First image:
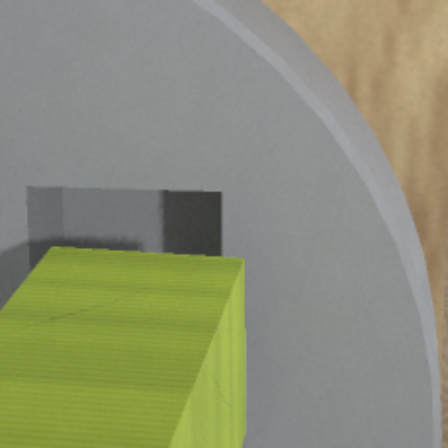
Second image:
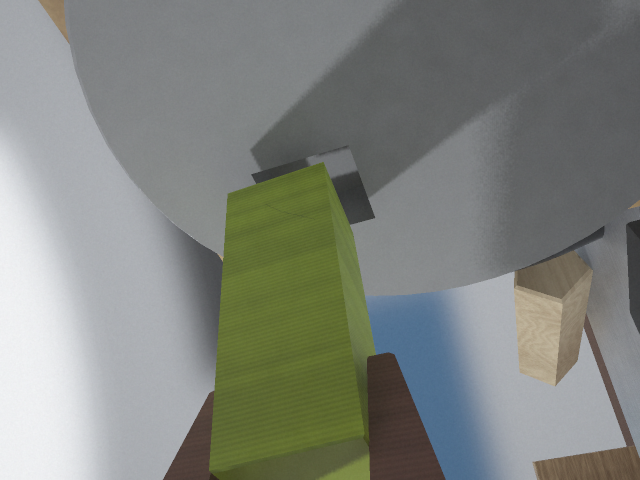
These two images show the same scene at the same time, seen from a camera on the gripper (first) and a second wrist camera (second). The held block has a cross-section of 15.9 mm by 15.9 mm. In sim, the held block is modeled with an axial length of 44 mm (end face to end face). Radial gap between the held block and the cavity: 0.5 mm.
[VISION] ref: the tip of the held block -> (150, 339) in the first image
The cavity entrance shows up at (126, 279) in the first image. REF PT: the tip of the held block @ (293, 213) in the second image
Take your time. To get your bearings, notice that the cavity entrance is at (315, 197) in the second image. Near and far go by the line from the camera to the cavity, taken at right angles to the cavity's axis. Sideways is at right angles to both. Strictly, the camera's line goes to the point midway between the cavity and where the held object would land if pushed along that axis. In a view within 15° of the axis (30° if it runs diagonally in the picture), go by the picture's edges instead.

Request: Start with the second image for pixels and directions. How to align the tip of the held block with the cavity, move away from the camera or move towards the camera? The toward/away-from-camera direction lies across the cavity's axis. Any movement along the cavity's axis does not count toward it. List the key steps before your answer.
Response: The second image: tip at (293, 213), cavity at (315, 197)
The first image: tip at (150, 339), cavity at (126, 279)
Let g be the gap along the axis, d the offset away from the second image's camera, and s the offset to the right in the second image
s ≈ -3.9 mm
In the second image it looks 2.5 mm out along the axis: 0.65 g + 0.76 d + 0.02 s = 2.5
In the first image it looks 3.4 mm out along the axis: 0.51 g - 0.85 d + 0.1 s = 3.4
Solving: g = 5.4 mm, d = -1.2 mm
Final answer: Away
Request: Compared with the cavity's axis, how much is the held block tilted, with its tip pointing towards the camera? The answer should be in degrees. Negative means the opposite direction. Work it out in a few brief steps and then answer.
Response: If it were straight, the held block would be seen about 42° from end-on
It's seen about 41° from end-on
Its tail end leans 42 - 41 = 1° towards the camera, so its tip points away from the camera
Final answer: -1
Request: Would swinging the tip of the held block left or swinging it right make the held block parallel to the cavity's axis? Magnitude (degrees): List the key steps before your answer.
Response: Tip at (293, 213)
30 mm back along its center line: (304, 370)
If it were straight, that would be at (292, 374)
The difference has a component of 12.3 px right
At about 8.03 px/mm, that's 12.3 / 8.03 = 1.5 mm
Its tail end leans asin(1.5 / 30) = 3° that way, so its tip points left
Final answer: Right, 3°
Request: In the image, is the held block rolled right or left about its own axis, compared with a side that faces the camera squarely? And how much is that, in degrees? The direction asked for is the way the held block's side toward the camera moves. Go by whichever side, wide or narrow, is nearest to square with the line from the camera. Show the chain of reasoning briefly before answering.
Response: Across its tip, its midline runs from (248, 227) to (339, 198)
Square to the camera, that would run from (244, 216) to (341, 209)
So it's rolled about 18° left
Final answer: Left, 18°
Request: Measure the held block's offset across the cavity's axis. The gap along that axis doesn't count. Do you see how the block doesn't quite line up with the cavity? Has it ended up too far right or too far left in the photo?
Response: It's ended up too far left.
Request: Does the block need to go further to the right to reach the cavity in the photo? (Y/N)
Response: Y
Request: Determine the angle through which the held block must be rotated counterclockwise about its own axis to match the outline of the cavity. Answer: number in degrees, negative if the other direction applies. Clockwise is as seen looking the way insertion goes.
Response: 0
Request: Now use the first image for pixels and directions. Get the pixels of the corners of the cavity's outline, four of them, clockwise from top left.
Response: (25, 186), (221, 191), (223, 370), (34, 364)
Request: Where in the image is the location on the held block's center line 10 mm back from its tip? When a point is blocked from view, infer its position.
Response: (113, 413)
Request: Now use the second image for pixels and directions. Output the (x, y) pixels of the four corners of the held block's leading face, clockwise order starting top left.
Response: (227, 192), (323, 160), (352, 231), (267, 258)
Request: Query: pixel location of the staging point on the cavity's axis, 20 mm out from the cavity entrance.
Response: (319, 285)
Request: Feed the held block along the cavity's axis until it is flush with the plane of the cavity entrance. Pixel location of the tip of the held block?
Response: (293, 192)
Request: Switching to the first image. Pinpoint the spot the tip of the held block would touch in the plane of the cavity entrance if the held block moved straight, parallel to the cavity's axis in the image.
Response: (164, 306)
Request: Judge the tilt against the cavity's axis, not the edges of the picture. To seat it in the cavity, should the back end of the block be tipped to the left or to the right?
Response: right
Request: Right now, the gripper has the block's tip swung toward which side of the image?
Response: Right
